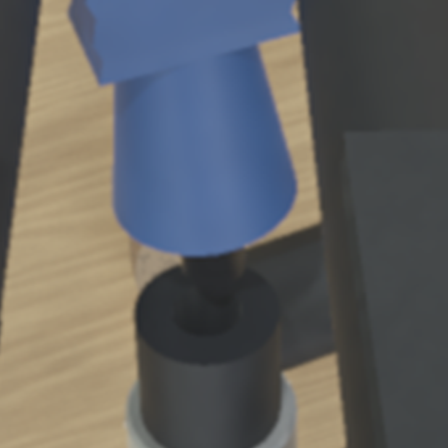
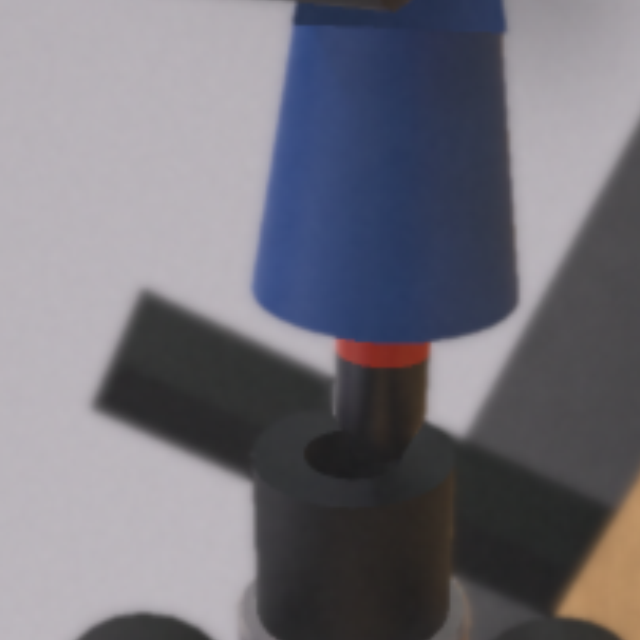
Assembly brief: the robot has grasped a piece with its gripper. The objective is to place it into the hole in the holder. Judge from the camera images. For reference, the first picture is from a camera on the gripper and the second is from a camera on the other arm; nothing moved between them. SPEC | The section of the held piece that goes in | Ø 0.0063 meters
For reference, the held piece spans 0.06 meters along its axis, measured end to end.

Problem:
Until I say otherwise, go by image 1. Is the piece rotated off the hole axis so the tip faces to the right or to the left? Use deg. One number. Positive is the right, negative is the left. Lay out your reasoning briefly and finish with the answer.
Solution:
Tip at [217, 284]
30 mm back along its center line: [182, 23]
If it were straight, that would be at [207, 23]
The difference has a component of 24.7 px to the left
At about 11.54 px/mm, that's 24.7 / 11.54 = 2.1 mm
Its tail end leans asin(2.1 / 30) = 4° that way, so its tip points to the right
=> 4
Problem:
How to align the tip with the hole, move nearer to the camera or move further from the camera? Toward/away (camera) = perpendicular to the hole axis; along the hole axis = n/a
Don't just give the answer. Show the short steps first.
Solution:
Image 1: tip at [217, 284], hole at [206, 310]
Image 2: tip at [378, 451], hole at [353, 453]
Let g be the gap along the axis, d the offset away from image 1's camera, and s the offset to the right in image 1
s ≈ 1.1 mm
In image 1 it looks 2.3 mm out along the axis: 0.72 g + 0.7 d = 2.3
In image 2 it looks 0.2 mm out along the axis: 0.86 g - 0.15 d - 0.48 s = 0.2
Solving: g = 1.2 mm, d = 2.0 mm
=> Nearer
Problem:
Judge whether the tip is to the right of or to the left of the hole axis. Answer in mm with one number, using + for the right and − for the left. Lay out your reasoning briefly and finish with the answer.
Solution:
Tip at [217, 284], hole at [206, 310]
Gap along the axis ≈ 1.2 mm
Pushed straight in, it lands at [217, 294]
Its miss has a component of 11.4 px to the right
Scale that way ≈ 10.53 px/mm
Offset = 11.4 / 10.53 = 1.1 mm
=> 1.1
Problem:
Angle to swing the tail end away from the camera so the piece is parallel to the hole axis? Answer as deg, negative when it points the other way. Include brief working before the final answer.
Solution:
Tip at [217, 284]
30 mm back along its center line: [182, 23]
If it were straight, that would be at [207, 23]
The difference has a component of 2.3 px further from the camera
At about 6.58 px/mm, that's 2.3 / 6.58 = 0.3 mm
Its tail end leans asin(0.3 / 30) = 1° that way, so its tip points nearer to the camera
=> -1
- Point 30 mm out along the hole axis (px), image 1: [195, 49]
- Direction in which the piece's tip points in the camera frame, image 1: [0.11, 0.88, 0.46]
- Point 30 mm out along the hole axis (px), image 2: [354, 9]
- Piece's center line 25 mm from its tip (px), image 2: [395, 74]
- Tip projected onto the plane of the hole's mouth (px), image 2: [377, 466]
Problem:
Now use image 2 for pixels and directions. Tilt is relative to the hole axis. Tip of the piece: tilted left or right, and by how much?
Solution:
Left by 2°
